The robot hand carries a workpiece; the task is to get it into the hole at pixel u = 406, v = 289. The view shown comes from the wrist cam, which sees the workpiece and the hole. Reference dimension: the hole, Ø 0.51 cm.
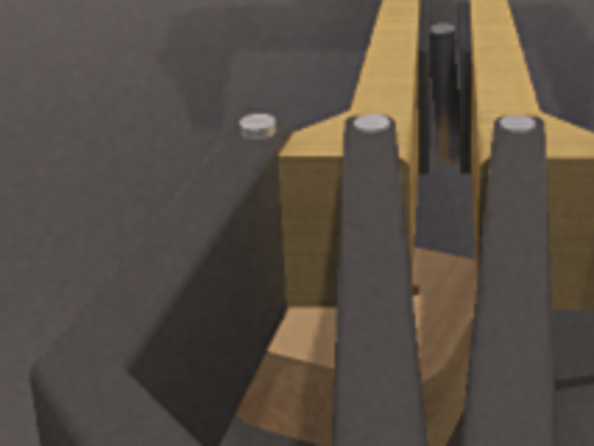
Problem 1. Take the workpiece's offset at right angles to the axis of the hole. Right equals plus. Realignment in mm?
-8.2 mm
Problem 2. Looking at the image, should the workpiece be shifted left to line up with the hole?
Yes
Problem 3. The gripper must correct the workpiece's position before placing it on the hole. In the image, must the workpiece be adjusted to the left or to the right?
To the left
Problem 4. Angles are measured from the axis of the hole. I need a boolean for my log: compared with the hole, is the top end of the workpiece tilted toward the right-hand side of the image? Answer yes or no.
no
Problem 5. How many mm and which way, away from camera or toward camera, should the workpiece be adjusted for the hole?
8.3 mm toward the camera.
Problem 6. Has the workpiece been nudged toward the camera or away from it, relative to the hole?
Away from it
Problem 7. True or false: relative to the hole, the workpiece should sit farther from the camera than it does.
False
